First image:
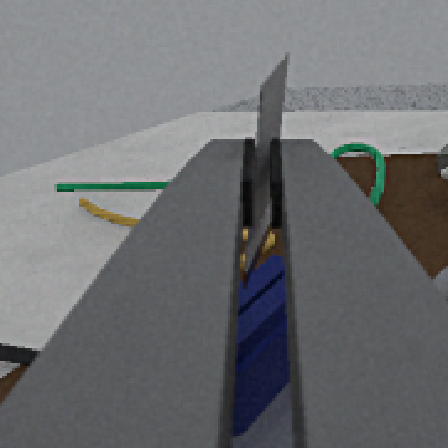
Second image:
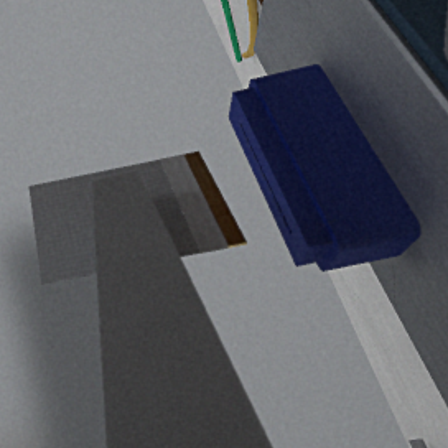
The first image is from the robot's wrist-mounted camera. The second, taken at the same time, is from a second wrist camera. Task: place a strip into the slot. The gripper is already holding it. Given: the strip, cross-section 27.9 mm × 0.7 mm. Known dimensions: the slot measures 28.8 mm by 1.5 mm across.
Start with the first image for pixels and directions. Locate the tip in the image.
(257, 257)
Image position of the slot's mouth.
(257, 294)
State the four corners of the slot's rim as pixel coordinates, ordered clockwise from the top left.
(222, 322), (283, 269), (288, 270), (228, 324)
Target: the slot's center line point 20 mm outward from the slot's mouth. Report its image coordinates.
(261, 214)
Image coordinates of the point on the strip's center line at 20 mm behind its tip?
(265, 174)
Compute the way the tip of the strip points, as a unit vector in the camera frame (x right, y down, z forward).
[-0.08, 0.94, 0.33]
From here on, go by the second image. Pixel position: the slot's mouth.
(262, 173)
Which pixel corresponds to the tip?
(220, 193)
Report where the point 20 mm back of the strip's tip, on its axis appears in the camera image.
(135, 210)
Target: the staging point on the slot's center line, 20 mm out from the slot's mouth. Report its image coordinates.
(177, 192)
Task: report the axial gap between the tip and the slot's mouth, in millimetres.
11.0 mm
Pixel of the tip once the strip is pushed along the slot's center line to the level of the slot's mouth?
(268, 182)
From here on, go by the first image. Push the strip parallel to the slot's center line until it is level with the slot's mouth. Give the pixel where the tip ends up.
(255, 301)
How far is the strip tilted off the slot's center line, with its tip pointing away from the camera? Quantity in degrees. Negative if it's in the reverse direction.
+2
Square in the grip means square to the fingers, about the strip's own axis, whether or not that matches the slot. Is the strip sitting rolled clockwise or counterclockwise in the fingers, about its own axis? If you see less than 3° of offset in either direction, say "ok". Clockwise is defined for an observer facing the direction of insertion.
clockwise
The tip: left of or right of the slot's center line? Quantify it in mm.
left, 0.3 mm
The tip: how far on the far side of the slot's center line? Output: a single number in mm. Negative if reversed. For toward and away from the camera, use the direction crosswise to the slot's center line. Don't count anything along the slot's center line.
-3.1
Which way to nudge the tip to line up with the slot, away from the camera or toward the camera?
away
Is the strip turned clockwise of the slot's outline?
No.
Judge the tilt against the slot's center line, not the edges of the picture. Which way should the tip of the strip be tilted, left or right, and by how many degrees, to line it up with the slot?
Right, 3 degrees
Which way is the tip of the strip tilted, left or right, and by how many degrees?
Left, 3 degrees
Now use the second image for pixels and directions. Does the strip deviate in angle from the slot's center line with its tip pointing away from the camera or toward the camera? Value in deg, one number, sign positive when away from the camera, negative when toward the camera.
+3
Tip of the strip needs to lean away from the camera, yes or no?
No
